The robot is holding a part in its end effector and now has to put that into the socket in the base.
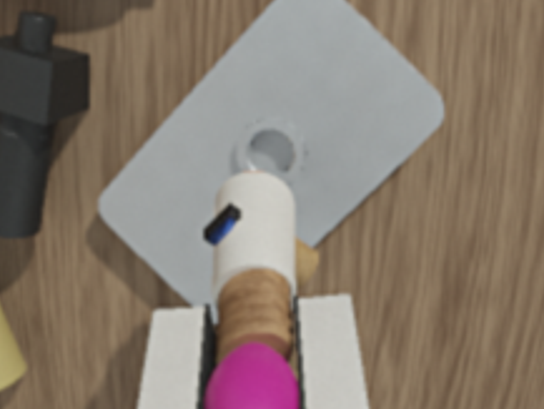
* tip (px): (253, 192)
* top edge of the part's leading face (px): (253, 170)
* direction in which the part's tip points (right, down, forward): [0.00, -0.49, 0.87]
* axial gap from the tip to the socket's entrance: 28.2 mm
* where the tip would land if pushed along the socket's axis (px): (279, 160)
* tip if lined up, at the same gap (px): (243, 184)
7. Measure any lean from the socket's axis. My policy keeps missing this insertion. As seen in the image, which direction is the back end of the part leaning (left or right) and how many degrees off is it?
Right, 12 degrees
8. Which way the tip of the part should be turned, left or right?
It should be turned to the right.
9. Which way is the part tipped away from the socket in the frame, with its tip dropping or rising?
rising
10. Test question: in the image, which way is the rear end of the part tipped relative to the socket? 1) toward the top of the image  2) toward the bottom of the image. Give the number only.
2
